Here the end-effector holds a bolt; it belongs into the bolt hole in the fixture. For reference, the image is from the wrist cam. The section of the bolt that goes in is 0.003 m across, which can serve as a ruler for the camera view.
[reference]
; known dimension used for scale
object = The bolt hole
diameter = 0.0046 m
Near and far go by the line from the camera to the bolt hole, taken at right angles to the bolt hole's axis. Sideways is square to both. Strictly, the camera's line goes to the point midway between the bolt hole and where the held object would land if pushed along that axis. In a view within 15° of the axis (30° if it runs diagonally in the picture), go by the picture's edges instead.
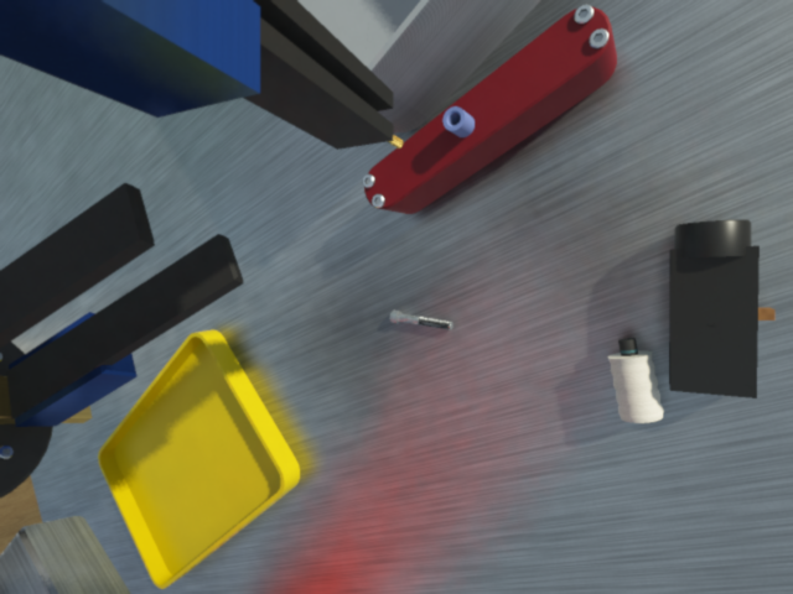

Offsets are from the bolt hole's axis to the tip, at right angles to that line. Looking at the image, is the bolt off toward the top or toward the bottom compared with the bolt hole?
It's off toward the bottom of the image.

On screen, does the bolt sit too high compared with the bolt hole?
No

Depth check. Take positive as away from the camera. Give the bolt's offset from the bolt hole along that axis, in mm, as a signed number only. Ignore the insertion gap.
+0.9

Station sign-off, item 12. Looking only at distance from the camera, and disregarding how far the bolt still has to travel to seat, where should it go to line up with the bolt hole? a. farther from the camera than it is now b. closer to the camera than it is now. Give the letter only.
b

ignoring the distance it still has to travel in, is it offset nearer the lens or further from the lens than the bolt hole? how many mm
further from the lens, 0.9 mm
